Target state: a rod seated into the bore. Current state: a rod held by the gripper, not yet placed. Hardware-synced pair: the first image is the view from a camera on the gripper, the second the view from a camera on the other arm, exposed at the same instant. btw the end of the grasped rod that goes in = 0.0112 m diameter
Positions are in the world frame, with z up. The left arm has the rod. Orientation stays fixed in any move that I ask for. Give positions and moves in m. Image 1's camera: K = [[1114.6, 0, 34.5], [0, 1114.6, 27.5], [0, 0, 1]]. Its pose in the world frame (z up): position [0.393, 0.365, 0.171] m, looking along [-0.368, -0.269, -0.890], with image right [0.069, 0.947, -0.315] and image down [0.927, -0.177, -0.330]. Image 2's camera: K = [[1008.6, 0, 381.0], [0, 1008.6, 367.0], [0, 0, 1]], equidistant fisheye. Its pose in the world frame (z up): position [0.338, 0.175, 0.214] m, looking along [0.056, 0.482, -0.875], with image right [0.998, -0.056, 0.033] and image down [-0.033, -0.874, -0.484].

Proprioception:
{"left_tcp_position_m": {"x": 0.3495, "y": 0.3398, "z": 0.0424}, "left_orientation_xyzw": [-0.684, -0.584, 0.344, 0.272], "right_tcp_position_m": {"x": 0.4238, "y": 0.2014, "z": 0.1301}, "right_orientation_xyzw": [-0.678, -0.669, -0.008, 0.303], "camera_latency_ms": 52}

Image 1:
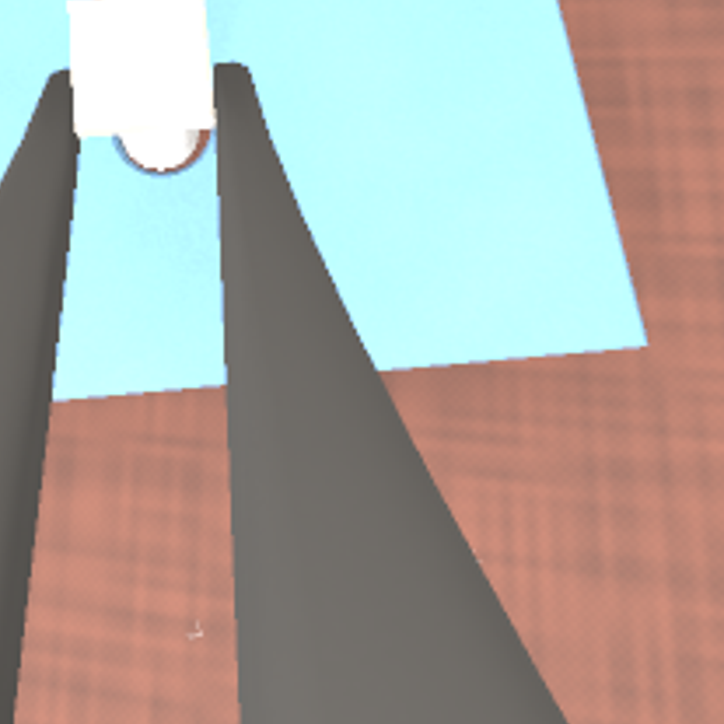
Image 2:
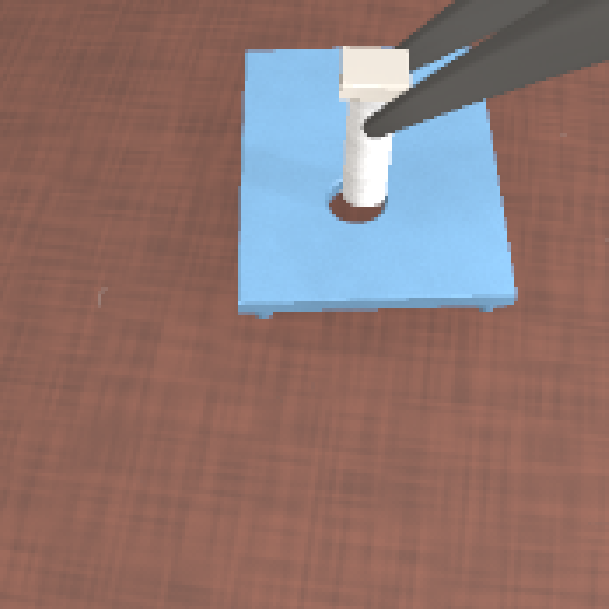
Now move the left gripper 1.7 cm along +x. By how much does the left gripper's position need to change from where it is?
{"x": 0.0170, "y": 0.0000, "z": 0.0000}

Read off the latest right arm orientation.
[-0.678, -0.669, -0.008, 0.303]

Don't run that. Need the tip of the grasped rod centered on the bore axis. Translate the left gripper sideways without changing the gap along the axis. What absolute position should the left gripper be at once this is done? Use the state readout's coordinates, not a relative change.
{"x": 0.3476, "y": 0.3398, "z": 0.0424}
